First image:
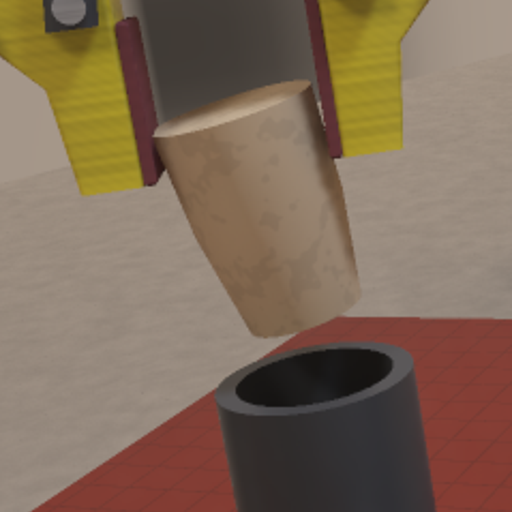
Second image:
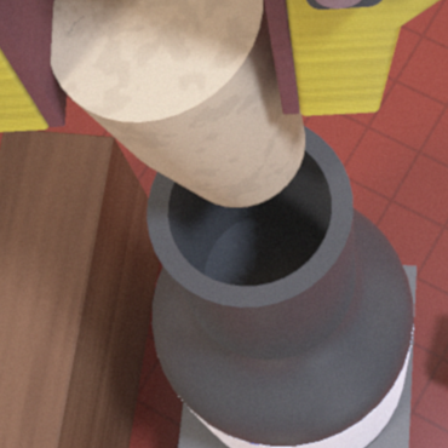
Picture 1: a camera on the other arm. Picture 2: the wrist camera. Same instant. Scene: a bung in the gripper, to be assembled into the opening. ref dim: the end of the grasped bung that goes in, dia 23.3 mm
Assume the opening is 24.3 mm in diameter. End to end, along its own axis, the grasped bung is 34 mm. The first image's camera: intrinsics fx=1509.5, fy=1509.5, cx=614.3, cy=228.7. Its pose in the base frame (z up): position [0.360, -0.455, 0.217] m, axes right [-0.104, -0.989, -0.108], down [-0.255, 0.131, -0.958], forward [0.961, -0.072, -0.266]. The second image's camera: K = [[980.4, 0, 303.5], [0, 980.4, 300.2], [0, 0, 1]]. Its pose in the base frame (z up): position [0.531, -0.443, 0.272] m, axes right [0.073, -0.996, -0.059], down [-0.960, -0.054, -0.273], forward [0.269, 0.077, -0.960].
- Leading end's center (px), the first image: (306, 312)
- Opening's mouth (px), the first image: (315, 376)
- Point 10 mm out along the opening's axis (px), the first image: (304, 315)
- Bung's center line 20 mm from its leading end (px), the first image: (262, 194)
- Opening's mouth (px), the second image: (249, 207)
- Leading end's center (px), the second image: (242, 146)
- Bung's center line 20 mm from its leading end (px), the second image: (195, 78)
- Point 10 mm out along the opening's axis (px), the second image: (241, 180)
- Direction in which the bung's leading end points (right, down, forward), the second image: [0.23, 0.26, 0.94]
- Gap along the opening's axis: 8.7 mm
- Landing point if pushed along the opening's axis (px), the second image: (249, 171)
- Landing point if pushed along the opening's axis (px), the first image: (315, 364)
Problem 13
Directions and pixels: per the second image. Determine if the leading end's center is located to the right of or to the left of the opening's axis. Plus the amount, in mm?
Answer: Right, 1.5 mm
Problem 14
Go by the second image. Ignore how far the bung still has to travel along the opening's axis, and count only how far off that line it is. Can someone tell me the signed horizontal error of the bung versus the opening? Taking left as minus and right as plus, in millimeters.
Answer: +1.5 mm
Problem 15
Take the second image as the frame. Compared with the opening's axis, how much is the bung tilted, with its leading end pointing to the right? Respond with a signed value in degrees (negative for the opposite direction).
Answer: 9
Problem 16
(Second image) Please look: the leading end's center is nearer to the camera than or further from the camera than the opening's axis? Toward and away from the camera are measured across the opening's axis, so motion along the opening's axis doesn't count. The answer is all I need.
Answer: Further
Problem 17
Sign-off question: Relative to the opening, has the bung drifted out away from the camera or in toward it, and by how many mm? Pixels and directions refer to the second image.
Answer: Out away from the camera, 5.5 mm
